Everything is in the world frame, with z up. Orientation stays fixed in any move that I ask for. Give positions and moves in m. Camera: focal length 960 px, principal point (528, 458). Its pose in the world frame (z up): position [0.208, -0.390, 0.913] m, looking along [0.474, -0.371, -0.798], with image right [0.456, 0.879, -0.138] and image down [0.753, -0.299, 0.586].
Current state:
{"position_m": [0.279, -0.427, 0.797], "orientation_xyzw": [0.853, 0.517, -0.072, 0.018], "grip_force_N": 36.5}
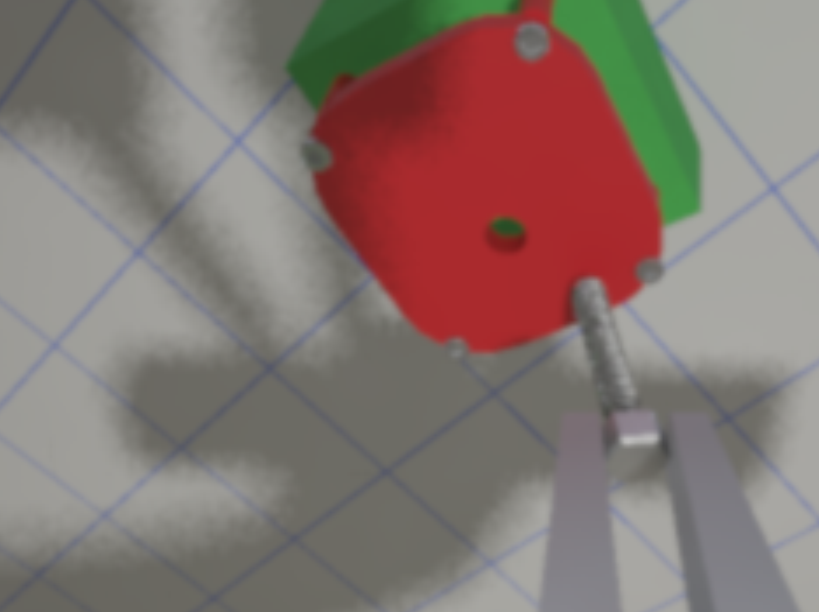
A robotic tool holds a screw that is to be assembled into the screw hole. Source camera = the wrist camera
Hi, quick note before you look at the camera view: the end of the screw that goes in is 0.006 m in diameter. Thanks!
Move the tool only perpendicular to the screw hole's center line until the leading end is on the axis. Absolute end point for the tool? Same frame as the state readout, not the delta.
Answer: [0.265, -0.435, 0.799]
